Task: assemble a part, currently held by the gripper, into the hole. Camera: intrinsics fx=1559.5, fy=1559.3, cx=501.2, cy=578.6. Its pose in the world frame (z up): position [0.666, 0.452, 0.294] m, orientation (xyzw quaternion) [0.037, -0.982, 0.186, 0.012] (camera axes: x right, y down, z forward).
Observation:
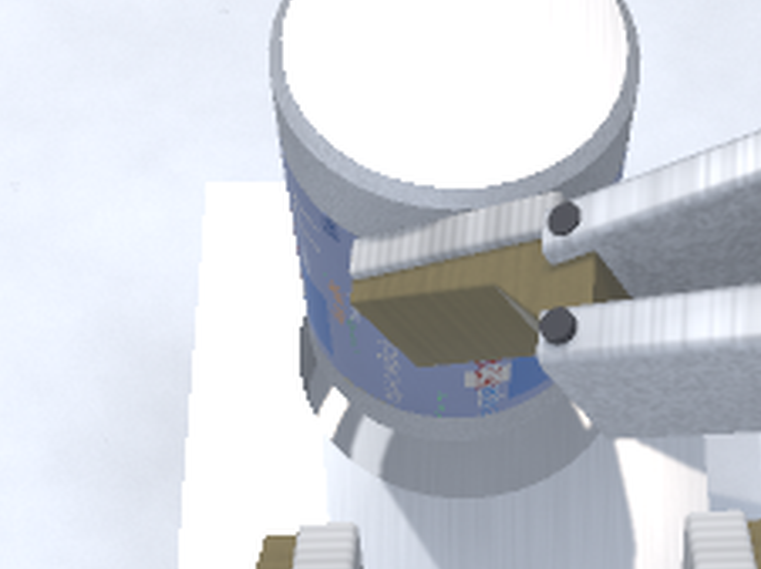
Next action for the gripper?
It's lined up and straight, so slide it straight in.

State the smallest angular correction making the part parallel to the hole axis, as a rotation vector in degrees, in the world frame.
[0, 0, 0]

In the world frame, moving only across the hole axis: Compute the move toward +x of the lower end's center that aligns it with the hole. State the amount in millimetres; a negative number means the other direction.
-2.2

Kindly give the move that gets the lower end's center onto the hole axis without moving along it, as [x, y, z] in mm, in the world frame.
[-2.2, 2.7, 0.0]

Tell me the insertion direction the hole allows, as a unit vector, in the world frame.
[0.00, 0.00, -1.00]

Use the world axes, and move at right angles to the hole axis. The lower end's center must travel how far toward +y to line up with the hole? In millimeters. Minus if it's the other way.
2.7
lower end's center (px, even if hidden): (451, 318)
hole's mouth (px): (461, 349)
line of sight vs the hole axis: 30 degrees
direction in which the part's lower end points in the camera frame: [-0.04, 0.36, 0.93]
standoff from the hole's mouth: 6.0 mm
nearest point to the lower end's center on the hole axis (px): (462, 332)
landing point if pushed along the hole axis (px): (451, 335)
